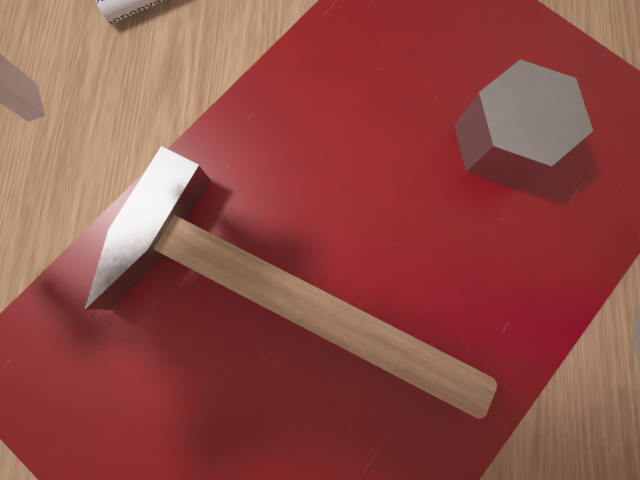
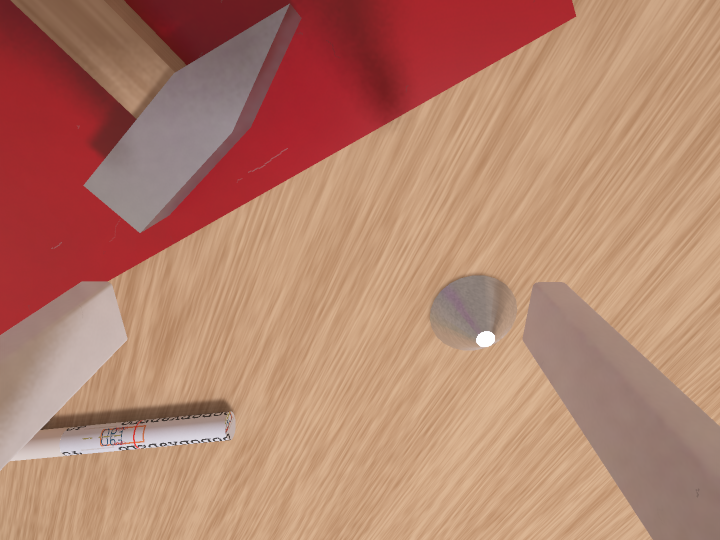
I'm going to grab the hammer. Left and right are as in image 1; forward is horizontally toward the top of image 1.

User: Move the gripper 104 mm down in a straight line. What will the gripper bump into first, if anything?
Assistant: The table
